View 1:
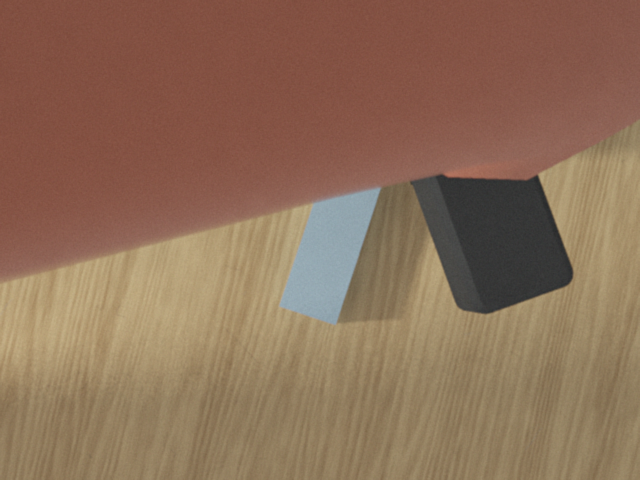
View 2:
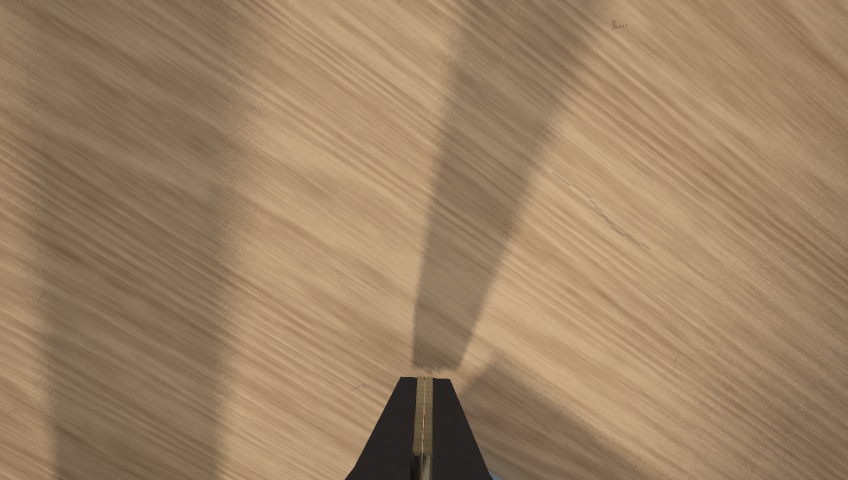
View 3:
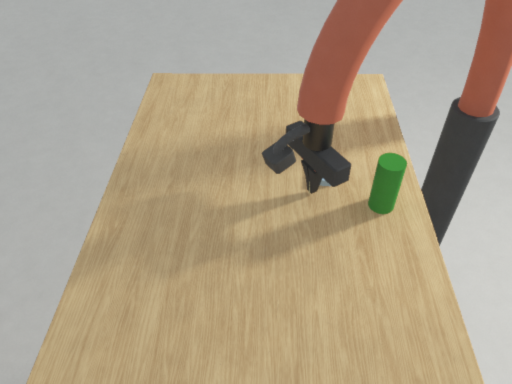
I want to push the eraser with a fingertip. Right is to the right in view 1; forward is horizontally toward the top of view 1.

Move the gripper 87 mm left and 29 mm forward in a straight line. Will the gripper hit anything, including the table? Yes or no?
Yes
